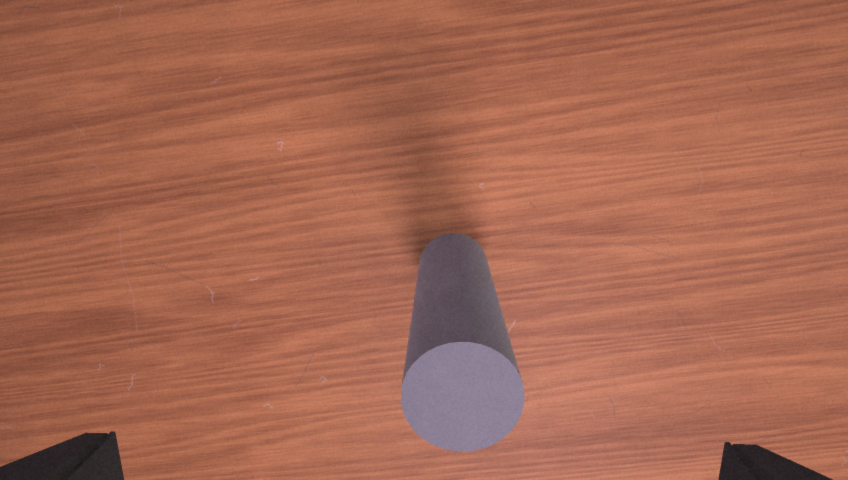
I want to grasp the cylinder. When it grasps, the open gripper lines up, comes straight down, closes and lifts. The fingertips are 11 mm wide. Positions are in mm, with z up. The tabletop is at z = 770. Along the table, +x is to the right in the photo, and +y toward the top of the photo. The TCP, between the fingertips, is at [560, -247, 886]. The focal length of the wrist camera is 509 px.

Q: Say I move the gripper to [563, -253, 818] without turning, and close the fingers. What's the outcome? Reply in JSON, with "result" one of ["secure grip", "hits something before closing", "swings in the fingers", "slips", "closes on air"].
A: {"result": "secure grip"}

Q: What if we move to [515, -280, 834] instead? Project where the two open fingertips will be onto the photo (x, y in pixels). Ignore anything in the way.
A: [97, 428] and [440, 434]

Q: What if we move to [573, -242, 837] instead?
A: [284, 313] and [672, 316]
